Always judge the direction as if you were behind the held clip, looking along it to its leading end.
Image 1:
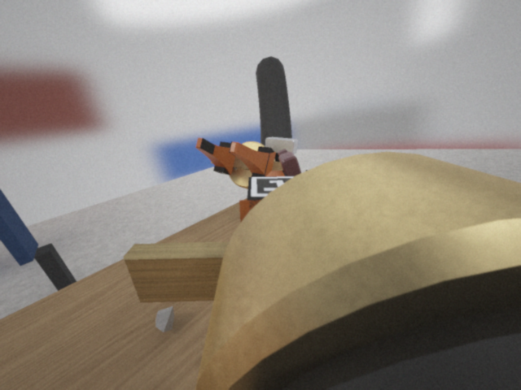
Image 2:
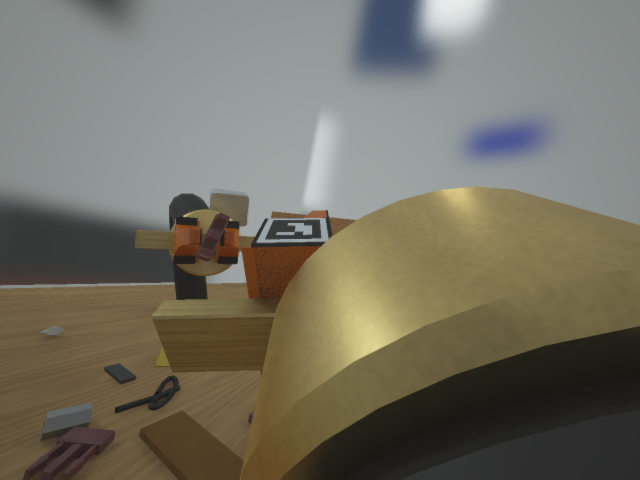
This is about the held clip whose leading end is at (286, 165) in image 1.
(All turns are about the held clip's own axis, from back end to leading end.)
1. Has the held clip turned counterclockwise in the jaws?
Yes
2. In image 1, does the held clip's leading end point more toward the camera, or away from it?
Away
